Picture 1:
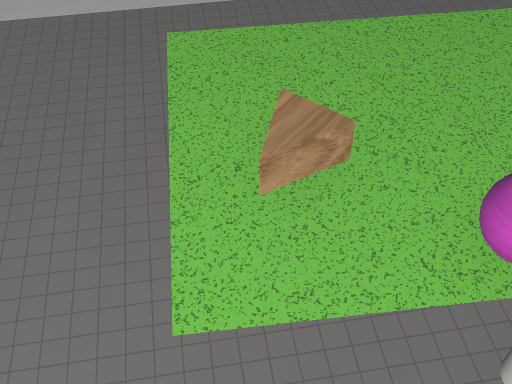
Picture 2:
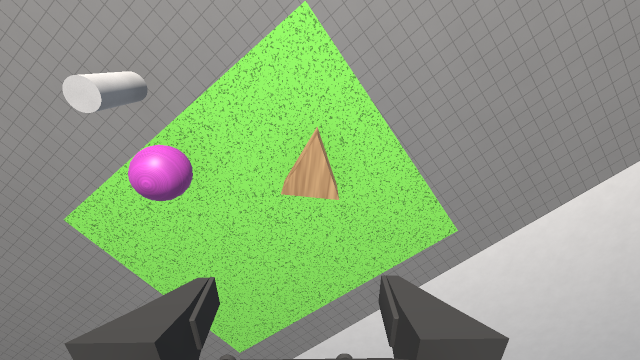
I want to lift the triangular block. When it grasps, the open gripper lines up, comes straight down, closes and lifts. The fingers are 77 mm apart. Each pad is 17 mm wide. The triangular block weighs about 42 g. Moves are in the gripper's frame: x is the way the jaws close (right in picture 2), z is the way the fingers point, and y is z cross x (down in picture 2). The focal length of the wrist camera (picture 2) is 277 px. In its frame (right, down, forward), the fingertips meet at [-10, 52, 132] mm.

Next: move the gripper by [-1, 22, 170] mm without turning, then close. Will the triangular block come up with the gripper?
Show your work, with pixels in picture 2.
Open fingertips: [272, 183] and [344, 183]
Their height above the table: 20 mm
Way in: clear.
The fingers overlap it by 16 mm from their tips.
Width at the pads: 58 mm
Once gripped, the pads press on it about 10° from head-on.
Weight: about 42 g
Center of mass: [312, 171], 16 mm horizontally from the middle of where it's gripped
The pads can hold that.
Answer: Yes.

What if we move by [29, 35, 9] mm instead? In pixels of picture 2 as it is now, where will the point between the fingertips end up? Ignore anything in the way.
[354, 324]

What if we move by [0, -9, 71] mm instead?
[304, 201]

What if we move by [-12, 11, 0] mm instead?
[275, 305]

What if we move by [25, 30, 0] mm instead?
[349, 333]

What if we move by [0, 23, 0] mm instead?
[299, 324]

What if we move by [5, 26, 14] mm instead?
[311, 305]

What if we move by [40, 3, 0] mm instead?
[382, 293]

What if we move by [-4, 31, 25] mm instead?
[296, 296]
